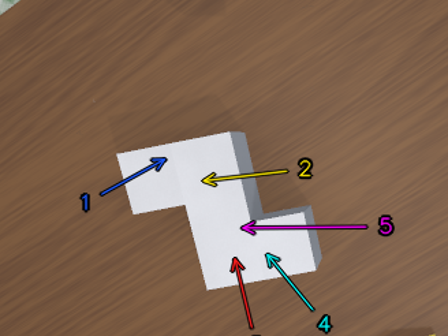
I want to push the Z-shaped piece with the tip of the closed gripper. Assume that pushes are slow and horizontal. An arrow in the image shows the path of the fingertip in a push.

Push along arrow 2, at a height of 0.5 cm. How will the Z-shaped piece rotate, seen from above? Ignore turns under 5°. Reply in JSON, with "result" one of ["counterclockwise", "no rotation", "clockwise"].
{"result": "counterclockwise"}
